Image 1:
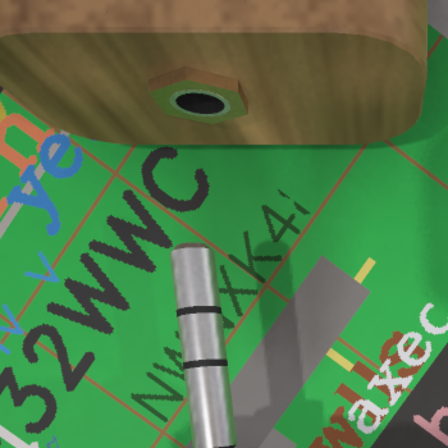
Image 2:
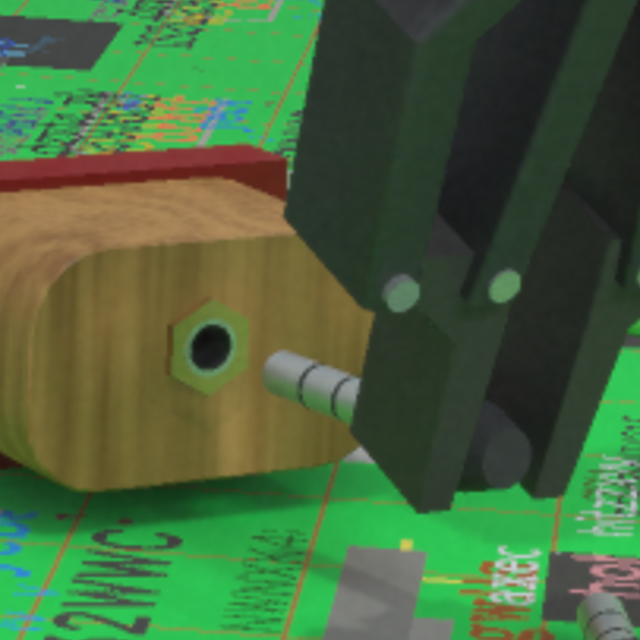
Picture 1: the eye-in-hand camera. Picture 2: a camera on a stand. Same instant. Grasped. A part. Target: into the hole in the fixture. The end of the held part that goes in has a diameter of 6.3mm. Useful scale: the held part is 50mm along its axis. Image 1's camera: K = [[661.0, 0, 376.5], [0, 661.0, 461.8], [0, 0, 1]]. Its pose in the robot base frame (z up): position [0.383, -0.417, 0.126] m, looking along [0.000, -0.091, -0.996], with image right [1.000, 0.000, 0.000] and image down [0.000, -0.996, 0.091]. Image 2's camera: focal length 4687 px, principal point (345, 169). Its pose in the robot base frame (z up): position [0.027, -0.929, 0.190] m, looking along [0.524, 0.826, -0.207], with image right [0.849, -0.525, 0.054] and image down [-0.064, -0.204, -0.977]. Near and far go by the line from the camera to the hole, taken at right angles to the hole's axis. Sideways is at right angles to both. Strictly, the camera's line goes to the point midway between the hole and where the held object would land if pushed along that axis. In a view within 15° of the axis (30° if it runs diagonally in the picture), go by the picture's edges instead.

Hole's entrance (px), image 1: (200, 103)
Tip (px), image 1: (191, 246)
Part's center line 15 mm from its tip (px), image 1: (203, 351)
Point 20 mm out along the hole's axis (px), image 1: (203, 246)
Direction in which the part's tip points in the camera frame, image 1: [-0.10, -0.99, -0.09]
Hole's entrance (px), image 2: (210, 347)
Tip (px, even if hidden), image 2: (276, 371)
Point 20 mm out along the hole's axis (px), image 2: (283, 381)
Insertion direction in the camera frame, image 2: [-0.53, -0.20, 0.83]
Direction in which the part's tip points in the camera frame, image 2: [-0.61, -0.19, 0.77]
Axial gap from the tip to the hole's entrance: 20.4 mm
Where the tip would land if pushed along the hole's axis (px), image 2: (202, 336)
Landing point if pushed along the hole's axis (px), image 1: (187, 98)
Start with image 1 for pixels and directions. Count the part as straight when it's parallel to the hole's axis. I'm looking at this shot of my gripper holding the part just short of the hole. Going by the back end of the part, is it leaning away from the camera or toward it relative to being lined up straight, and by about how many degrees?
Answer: Toward the camera, 2°
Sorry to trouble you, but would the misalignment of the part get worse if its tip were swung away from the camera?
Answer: Yes
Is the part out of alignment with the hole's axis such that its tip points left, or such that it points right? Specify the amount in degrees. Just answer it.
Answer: Left, 5°
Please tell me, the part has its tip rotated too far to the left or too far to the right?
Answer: Too far to the left.
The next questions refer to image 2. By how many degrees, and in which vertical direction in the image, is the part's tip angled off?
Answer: 3° down
